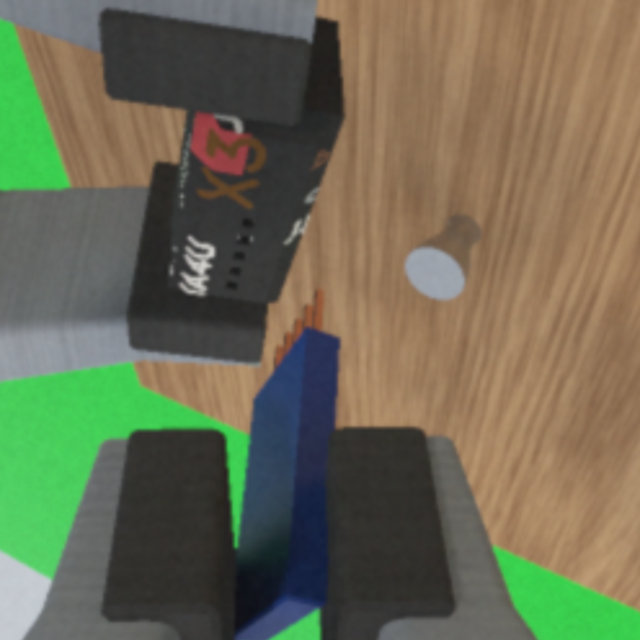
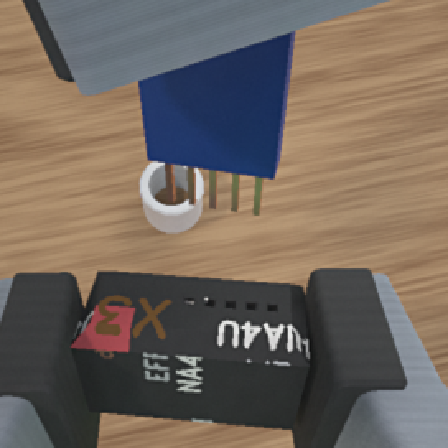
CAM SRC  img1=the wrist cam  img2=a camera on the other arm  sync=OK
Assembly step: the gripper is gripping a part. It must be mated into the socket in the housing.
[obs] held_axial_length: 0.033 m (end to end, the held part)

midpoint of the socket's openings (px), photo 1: (239, 256)
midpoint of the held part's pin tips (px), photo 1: (298, 321)
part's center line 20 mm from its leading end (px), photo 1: (284, 489)
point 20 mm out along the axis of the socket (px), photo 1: (238, 410)
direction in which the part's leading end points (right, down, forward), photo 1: [0.07, -0.89, 0.46]
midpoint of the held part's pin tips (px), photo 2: (213, 206)
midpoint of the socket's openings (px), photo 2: (230, 303)
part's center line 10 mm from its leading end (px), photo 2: (213, 128)
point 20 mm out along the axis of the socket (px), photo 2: (241, 153)
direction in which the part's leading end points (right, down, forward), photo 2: [0.02, 0.62, 0.78]
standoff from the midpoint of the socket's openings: 10.0 mm
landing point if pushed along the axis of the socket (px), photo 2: (211, 271)
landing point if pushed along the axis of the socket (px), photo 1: (296, 247)
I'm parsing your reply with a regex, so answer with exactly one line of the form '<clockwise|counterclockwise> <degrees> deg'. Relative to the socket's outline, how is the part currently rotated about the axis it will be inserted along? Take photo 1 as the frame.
clockwise 10 deg
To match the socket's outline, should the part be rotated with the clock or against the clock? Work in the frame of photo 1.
against
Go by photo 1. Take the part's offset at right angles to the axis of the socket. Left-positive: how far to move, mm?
6.3 mm
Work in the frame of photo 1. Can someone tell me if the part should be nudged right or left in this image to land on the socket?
It should be nudged left.
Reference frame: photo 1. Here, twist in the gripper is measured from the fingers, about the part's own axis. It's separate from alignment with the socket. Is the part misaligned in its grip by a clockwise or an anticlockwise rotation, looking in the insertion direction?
Clockwise
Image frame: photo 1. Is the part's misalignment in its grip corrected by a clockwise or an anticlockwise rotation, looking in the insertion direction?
Anticlockwise
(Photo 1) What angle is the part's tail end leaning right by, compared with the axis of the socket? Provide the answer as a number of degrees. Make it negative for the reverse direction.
-5
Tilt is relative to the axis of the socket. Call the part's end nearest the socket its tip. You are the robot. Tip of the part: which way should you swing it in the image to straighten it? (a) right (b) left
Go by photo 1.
b
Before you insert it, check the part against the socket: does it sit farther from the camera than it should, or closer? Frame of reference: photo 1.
Closer
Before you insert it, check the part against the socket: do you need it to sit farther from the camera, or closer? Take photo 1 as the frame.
Farther
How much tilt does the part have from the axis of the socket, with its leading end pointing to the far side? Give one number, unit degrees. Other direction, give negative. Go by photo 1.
2
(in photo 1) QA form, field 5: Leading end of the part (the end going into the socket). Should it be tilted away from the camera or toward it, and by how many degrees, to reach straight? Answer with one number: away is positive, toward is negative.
-2°
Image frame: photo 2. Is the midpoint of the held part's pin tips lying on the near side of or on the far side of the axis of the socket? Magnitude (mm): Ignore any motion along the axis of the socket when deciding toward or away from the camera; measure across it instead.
5.9 mm to the far side
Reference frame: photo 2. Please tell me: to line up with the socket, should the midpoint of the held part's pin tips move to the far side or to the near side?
near side
